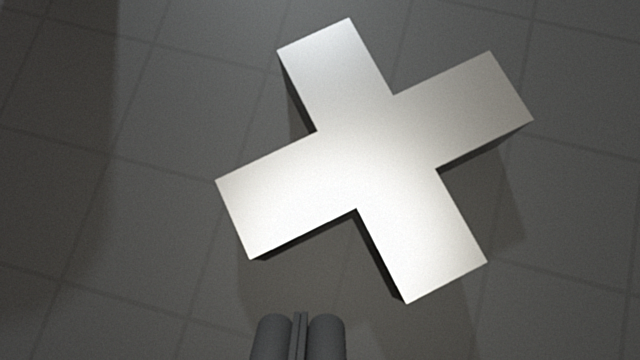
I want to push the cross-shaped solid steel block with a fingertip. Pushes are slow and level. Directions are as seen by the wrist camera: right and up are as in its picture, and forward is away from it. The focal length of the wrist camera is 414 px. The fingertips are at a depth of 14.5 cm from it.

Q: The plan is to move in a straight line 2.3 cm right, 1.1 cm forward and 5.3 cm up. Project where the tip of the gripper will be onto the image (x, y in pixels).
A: [362, 186]

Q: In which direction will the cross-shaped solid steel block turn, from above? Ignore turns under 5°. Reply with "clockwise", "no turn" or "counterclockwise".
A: no turn
